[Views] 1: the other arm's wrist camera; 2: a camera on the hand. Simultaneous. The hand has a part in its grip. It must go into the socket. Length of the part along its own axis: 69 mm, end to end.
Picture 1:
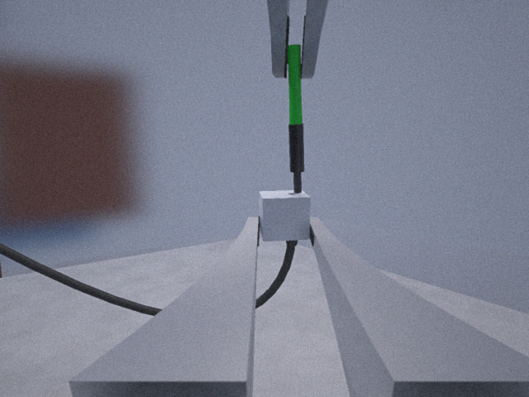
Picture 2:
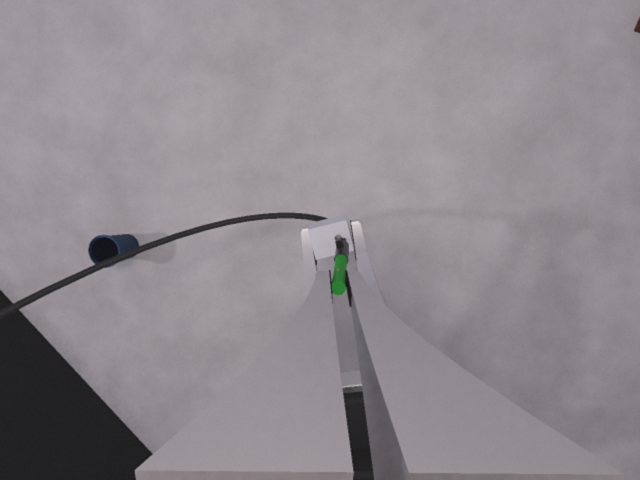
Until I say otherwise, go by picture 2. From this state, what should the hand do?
Swing the part's tail end 4° toward the top of the picture, pivoting on its leading end. Shift the part 2.9 mm to the left and 1.3 mm toward the top of the picture. Then slide it straight in.
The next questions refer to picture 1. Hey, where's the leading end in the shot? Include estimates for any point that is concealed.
[297, 192]
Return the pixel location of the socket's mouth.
[292, 193]
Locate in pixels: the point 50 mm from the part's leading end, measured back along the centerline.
[295, 89]
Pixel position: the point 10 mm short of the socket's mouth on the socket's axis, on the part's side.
[292, 174]
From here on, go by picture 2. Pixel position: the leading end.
[343, 240]
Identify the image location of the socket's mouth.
[338, 238]
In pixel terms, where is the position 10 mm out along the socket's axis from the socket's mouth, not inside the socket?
[338, 242]
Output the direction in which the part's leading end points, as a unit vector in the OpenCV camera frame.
[0.09, -0.29, 0.95]
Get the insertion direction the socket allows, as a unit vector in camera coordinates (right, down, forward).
[0.06, -0.22, 0.97]
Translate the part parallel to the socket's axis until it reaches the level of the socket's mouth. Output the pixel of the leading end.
[343, 240]
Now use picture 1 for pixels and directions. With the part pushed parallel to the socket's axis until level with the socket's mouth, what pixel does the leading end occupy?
[297, 194]
